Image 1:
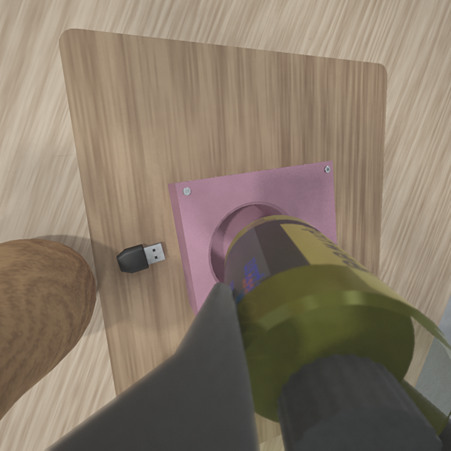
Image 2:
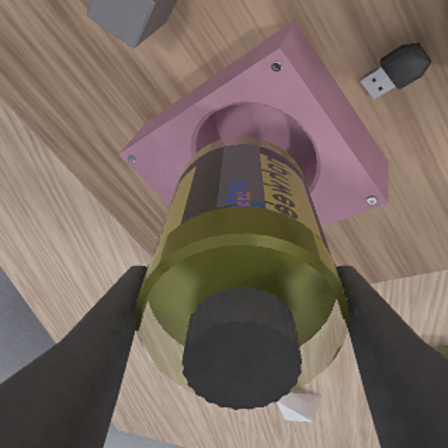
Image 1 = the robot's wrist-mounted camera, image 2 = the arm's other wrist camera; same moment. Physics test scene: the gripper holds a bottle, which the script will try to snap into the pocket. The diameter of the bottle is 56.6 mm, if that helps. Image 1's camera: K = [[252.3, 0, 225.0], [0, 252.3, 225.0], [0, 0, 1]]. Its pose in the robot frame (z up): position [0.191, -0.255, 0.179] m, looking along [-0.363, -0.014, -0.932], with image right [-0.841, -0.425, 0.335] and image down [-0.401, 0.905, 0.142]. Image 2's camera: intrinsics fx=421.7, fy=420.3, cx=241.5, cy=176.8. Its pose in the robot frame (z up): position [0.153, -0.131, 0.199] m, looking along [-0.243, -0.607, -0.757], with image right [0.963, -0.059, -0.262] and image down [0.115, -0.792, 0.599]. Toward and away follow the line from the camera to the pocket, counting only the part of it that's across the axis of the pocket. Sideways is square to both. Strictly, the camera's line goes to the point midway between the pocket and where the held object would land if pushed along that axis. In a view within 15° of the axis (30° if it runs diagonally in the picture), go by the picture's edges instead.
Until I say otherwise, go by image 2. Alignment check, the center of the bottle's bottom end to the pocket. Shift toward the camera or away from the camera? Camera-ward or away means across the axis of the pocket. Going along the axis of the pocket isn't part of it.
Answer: Away

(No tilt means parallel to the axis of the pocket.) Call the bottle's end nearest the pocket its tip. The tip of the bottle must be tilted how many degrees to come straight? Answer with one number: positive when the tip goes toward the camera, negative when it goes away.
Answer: +19°

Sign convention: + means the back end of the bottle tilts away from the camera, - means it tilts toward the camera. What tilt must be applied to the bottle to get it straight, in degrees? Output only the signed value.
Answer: +19

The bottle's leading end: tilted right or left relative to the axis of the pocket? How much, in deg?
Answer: 9 degrees left

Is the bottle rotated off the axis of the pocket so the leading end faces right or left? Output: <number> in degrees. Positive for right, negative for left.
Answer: -9
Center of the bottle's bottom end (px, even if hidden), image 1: (276, 265)
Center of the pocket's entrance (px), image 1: (256, 251)
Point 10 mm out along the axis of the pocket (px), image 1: (264, 255)
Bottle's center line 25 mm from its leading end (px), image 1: (286, 287)
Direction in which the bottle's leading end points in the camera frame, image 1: [0.02, -0.25, 0.97]
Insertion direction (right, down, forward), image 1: [-0.33, -0.14, 0.93]
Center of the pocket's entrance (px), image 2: (253, 161)
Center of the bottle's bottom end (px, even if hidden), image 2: (241, 196)
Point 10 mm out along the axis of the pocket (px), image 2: (248, 173)
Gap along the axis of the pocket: 29 mm
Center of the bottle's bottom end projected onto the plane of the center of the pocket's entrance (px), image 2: (257, 159)
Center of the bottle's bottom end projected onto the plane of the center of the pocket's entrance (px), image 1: (253, 252)
